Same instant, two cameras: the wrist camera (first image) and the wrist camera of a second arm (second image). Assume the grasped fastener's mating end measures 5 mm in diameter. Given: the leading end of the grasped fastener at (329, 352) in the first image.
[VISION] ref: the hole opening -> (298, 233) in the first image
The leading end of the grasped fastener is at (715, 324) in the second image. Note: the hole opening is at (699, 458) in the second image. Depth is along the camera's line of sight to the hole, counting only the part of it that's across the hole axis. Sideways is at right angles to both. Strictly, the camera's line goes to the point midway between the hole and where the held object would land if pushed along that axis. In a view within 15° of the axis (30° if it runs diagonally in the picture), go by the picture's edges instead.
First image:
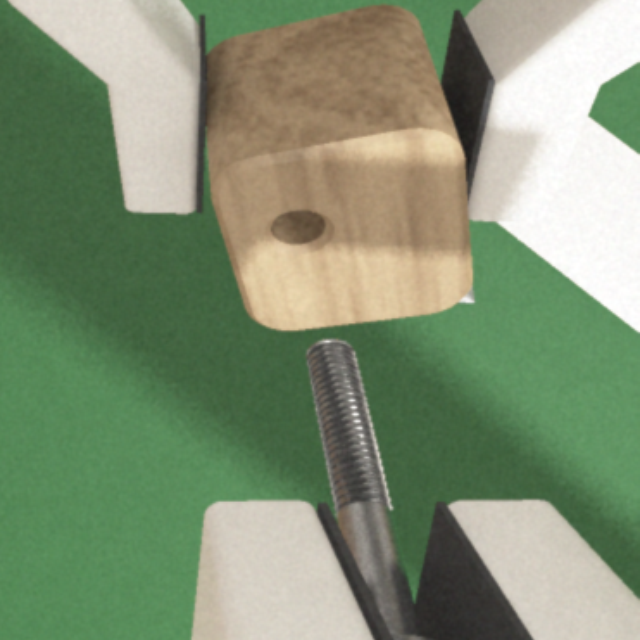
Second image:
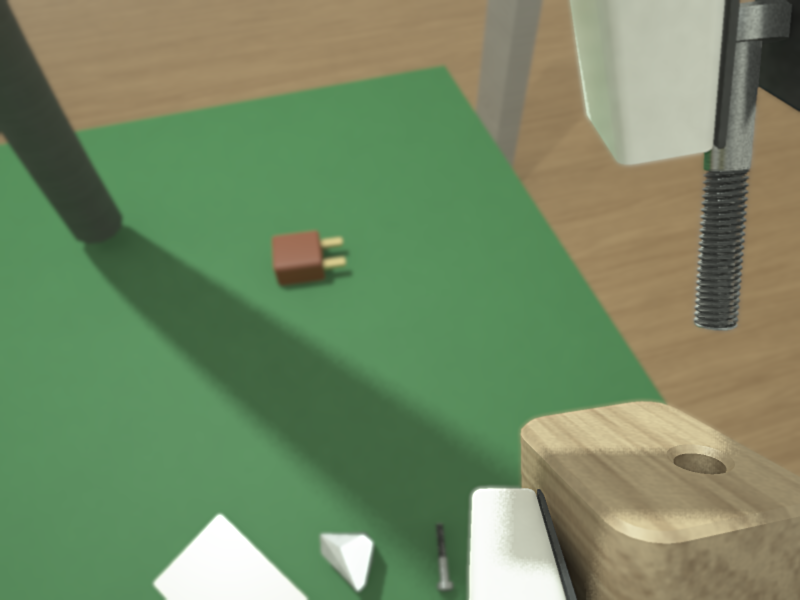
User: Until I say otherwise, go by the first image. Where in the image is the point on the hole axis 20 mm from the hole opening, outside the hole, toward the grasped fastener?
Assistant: (320, 372)

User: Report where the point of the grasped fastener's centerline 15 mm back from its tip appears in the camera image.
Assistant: (356, 479)

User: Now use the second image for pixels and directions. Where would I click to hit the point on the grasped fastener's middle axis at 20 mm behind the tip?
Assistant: (727, 157)

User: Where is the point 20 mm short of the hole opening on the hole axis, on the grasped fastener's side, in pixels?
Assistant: (708, 315)

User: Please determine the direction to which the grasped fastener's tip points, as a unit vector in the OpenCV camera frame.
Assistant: [0.08, 0.96, 0.28]

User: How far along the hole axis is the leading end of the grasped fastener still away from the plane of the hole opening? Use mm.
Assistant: 19.5 mm

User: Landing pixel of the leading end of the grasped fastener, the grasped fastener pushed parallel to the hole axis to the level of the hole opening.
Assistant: (706, 470)

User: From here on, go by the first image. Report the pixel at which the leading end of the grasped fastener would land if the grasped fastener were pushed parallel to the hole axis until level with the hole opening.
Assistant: (306, 216)

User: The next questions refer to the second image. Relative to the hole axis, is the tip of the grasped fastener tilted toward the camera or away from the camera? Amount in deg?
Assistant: Away, 4 degrees

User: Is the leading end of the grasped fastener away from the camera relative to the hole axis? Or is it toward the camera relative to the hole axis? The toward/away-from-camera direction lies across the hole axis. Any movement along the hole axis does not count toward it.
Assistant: Toward

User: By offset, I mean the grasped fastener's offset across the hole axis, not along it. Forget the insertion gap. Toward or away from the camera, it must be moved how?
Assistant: Away from the camera

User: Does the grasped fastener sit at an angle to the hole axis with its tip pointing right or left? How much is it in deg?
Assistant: Left, 1 degree

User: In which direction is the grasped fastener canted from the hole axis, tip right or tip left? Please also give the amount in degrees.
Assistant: Left, 1 degree
